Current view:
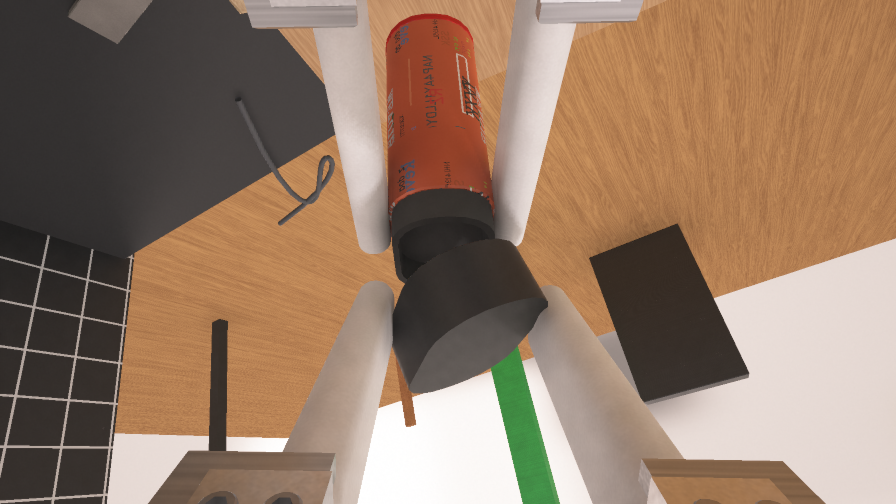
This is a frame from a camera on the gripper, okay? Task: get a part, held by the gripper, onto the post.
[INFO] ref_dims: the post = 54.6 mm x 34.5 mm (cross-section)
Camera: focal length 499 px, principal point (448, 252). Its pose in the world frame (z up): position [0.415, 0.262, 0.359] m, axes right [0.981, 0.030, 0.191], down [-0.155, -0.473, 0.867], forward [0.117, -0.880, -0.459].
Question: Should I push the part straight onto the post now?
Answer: Not yet. Tilt the part's rear end 20° left, pivoting on its leading end. Twist it 15° counterclockwise, as seen from its rear end. Shift the part 1.2 mm left and 8.7 mm away from the camera. Then push it straight on.
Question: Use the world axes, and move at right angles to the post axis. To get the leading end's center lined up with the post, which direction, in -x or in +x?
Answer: -x
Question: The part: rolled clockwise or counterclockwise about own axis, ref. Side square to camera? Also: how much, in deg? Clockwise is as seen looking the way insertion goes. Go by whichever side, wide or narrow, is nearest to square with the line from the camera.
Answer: clockwise, 27°
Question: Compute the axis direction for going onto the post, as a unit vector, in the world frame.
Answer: [0.12, 0.01, -0.99]
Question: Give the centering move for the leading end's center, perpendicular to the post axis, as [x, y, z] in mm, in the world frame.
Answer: [-0.7, -8.8, -0.1]
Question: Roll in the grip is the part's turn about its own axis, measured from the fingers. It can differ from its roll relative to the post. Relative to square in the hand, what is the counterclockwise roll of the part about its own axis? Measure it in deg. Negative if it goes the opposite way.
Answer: -15
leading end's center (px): (449, 294)
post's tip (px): (443, 257)
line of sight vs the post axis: 63°
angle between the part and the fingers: 49°
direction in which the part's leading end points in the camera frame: [-0.40, -0.79, 0.46]
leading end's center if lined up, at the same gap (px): (446, 305)
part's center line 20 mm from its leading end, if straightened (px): (453, 355)
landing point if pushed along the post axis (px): (445, 245)
